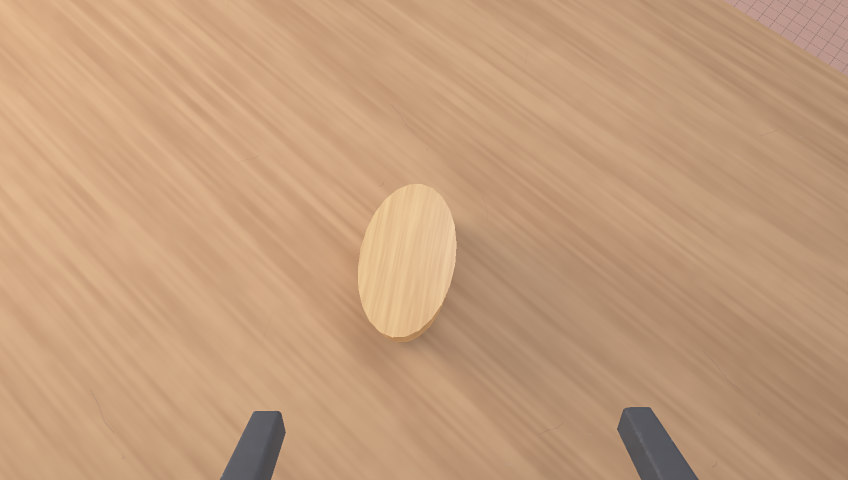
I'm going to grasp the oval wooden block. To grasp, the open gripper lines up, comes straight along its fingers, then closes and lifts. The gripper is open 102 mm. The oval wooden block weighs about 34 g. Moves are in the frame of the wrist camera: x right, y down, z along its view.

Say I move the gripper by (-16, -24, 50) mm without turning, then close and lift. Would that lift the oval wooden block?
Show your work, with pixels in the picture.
Open fingertips: (284, 314) and (527, 312)
Their height above the table: 10 mm
Way in: clear.
The fingers overlap it by 21 mm from their tips.
Width at the pads: 30 mm
Once gripped, the pads press on it about 20° from head-on.
Weight: about 34 g
Center of mass: (408, 266)
The pads can hold that.
Answer: Yes.

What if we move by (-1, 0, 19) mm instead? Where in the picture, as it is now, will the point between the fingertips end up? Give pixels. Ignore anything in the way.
(444, 397)

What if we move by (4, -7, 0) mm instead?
(464, 397)
